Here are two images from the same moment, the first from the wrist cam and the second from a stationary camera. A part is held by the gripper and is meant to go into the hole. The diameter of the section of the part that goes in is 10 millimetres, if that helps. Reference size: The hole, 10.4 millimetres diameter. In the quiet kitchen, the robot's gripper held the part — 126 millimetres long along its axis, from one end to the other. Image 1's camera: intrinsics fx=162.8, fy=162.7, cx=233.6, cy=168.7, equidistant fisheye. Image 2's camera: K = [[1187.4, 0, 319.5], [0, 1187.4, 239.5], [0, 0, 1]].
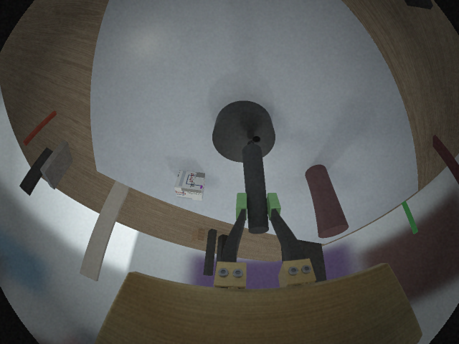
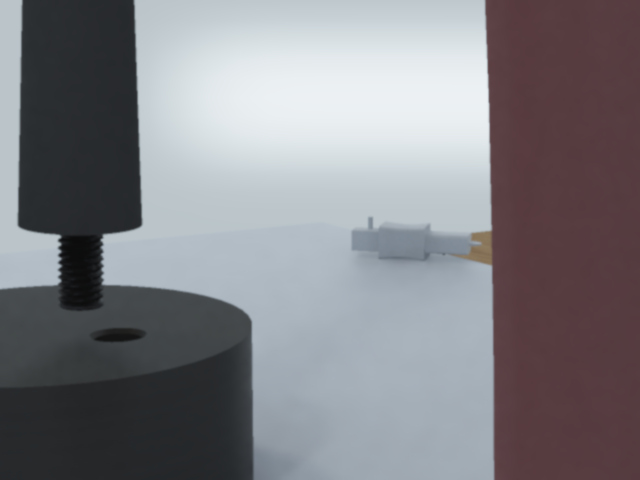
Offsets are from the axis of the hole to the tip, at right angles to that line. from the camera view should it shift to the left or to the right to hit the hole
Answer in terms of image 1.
to the right
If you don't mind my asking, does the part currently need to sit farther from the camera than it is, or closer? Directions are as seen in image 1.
closer
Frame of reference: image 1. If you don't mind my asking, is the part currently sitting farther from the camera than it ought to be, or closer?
farther
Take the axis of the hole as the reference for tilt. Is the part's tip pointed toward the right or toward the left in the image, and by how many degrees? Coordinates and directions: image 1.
Toward the left, 2°
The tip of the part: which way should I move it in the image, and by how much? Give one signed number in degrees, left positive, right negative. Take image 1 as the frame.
-2°
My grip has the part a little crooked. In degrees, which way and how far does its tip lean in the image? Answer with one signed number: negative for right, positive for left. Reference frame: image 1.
2°
